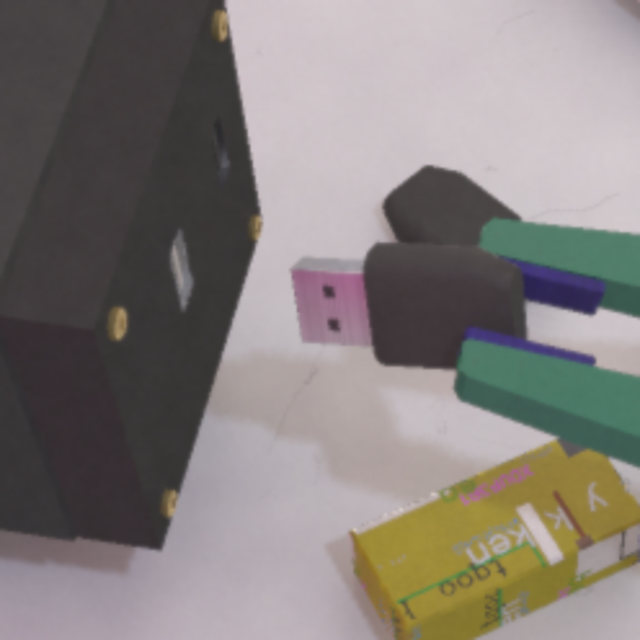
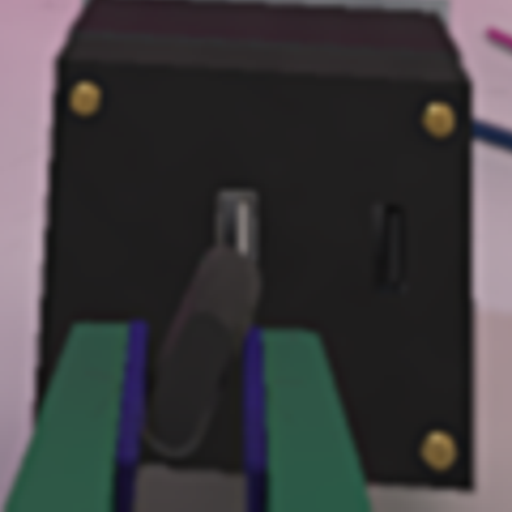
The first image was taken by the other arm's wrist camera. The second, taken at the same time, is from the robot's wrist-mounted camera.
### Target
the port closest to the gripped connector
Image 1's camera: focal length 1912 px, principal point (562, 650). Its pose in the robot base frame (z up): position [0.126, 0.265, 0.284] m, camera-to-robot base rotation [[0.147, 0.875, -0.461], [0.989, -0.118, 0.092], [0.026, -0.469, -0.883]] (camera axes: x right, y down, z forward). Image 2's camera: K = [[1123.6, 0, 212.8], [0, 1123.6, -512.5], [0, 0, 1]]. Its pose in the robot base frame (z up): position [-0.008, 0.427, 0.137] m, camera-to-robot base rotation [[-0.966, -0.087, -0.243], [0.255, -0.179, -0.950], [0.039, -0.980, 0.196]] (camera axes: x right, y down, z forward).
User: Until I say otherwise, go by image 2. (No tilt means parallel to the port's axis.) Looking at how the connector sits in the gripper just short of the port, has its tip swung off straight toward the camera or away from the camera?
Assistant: Its tip has swung 12° away from the camera.

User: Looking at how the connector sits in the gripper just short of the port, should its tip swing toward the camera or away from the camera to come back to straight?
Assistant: Its tip should swing 12° toward the camera.

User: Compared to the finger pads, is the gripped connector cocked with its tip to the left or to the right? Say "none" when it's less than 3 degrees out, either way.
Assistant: right

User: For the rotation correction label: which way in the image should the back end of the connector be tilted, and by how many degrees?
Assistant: Right, 4°

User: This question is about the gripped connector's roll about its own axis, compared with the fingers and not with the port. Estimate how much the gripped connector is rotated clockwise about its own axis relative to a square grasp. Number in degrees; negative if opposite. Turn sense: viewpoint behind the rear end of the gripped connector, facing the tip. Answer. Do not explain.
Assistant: 27

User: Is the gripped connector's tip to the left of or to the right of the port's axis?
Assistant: left

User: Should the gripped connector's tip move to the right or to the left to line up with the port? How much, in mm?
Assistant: right, 2.0 mm

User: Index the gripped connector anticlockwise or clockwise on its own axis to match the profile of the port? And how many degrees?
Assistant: anticlockwise, 26 degrees
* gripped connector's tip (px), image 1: (301, 300)
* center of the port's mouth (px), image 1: (181, 270)
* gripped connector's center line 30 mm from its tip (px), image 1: (493, 311)
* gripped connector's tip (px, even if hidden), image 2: (217, 300)
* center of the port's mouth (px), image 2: (236, 239)
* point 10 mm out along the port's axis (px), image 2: (234, 270)
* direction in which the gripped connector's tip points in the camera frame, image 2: [0.10, 0.40, 0.91]
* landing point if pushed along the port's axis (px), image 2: (223, 238)
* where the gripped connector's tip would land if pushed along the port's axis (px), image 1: (177, 281)

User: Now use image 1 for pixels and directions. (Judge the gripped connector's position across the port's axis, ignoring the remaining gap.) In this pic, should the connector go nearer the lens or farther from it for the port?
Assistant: Farther

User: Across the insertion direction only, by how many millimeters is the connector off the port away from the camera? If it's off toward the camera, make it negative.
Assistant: -1.2 mm
